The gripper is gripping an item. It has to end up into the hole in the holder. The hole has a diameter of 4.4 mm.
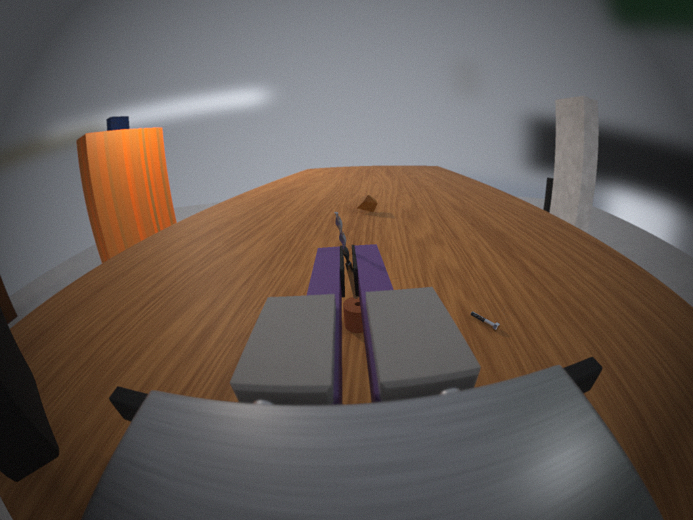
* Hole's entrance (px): (358,303)
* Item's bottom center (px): (356,297)
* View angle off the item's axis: 52°
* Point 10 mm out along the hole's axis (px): (357,289)
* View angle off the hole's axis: 57°
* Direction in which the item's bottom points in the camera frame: [0.20, 0.85, 0.49]
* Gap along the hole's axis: 8.1 mm
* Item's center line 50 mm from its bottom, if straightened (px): (352,208)
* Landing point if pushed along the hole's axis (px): (356,309)
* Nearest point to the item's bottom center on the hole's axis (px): (357,292)
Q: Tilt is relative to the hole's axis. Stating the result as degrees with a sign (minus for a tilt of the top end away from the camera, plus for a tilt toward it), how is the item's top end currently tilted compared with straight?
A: +6°
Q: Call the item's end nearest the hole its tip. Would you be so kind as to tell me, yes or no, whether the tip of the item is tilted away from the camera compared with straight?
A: Yes
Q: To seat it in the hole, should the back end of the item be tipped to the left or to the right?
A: right
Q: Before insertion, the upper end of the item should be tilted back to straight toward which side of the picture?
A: Right
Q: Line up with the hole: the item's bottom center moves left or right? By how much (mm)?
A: Right, 0.9 mm
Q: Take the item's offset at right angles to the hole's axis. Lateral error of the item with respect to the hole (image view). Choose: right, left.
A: Left
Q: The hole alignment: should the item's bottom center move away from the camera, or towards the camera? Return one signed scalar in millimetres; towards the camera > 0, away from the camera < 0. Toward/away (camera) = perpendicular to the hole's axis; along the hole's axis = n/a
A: -5.6
